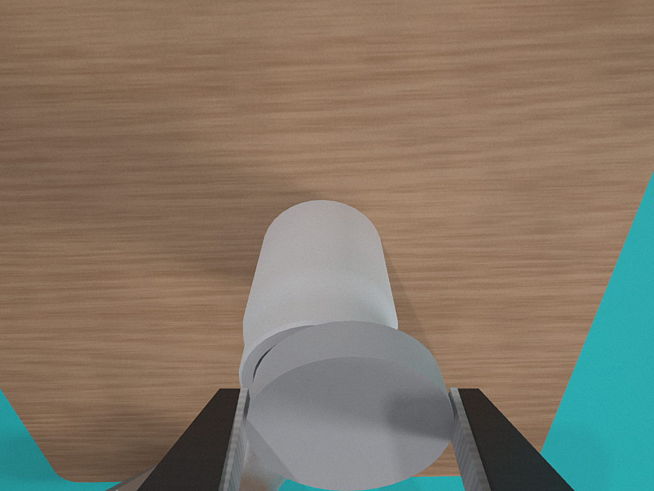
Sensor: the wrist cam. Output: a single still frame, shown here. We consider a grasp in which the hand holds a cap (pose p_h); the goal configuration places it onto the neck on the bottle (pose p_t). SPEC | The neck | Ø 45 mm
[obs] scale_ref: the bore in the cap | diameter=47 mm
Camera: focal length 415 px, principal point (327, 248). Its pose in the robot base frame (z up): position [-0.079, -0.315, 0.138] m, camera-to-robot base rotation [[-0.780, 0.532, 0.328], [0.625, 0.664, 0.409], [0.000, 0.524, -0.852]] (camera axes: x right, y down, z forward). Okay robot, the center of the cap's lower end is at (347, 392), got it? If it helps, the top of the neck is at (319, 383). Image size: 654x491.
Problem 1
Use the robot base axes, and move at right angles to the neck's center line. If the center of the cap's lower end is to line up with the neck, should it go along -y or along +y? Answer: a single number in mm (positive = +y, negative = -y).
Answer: -5

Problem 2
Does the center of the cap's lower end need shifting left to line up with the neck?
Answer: yes

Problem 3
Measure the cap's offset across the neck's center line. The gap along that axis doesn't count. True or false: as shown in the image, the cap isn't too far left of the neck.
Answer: True

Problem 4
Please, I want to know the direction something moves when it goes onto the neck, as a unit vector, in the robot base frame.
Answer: [0.00, 0.00, -1.00]

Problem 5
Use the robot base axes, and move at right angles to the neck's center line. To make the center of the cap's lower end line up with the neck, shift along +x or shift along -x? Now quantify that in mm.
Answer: +x, 6 mm

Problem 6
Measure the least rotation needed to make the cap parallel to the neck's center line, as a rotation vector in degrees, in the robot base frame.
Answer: [-1, 1, 0]

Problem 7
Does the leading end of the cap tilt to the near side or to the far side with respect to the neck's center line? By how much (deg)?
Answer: far side, 1.0°

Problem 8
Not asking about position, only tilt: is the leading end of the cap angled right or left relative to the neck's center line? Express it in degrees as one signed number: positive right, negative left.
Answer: -0.2

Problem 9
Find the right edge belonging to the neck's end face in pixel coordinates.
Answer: (396, 382)

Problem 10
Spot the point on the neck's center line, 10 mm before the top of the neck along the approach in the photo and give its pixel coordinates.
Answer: (318, 414)

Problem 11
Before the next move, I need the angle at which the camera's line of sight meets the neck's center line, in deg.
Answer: 49.6°

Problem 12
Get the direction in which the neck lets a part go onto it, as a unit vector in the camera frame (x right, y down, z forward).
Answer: [0.00, -0.52, 0.85]

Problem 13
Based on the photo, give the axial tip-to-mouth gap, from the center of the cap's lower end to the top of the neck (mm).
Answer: 3 mm

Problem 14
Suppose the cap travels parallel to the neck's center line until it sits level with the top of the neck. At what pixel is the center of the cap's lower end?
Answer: (347, 383)
